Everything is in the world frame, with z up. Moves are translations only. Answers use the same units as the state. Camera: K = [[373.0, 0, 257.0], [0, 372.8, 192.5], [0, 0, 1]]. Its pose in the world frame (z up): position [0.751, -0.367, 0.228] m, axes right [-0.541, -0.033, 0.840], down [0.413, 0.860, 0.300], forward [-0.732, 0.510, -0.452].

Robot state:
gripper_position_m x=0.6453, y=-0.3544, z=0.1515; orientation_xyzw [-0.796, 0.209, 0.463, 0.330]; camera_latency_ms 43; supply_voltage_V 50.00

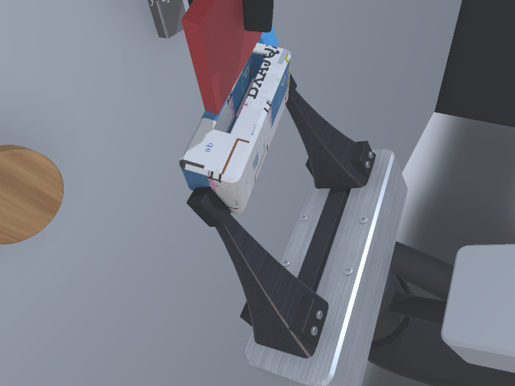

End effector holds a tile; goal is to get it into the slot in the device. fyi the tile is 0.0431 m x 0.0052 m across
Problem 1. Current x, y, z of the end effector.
x=0.6453, y=-0.3544, z=0.1515
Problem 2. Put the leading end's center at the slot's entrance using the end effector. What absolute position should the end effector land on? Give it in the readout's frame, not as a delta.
x=0.6362, y=-0.3435, z=0.1473
